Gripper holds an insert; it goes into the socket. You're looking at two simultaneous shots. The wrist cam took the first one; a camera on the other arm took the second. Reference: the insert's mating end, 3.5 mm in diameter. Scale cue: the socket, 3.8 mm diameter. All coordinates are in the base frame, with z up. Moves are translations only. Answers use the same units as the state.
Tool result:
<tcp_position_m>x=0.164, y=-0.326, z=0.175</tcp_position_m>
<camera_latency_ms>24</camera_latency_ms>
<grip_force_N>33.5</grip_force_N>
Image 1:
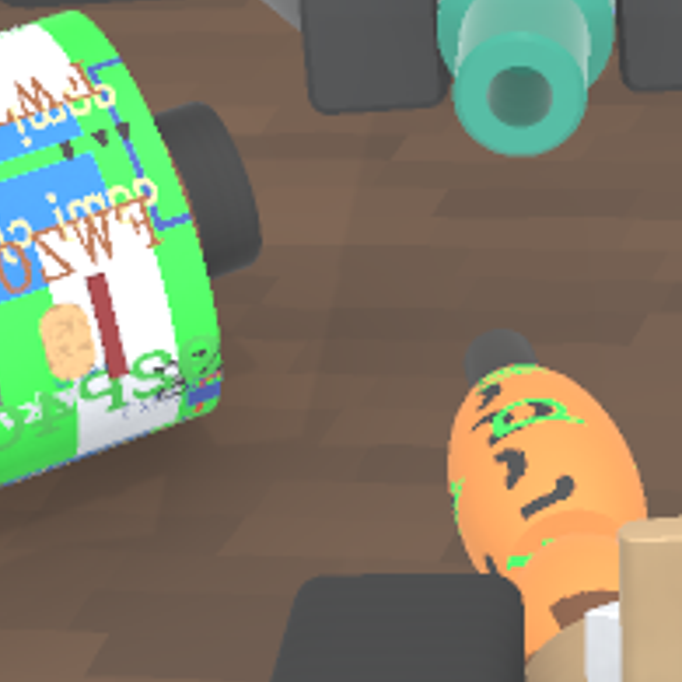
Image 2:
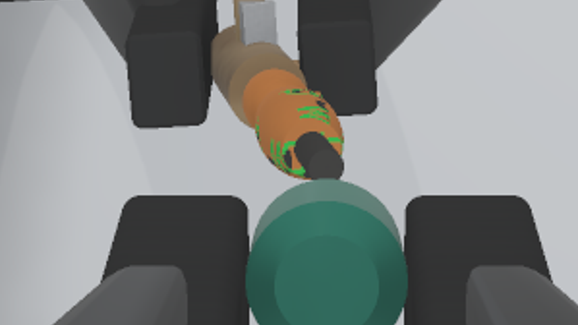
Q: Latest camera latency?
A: 24 ms
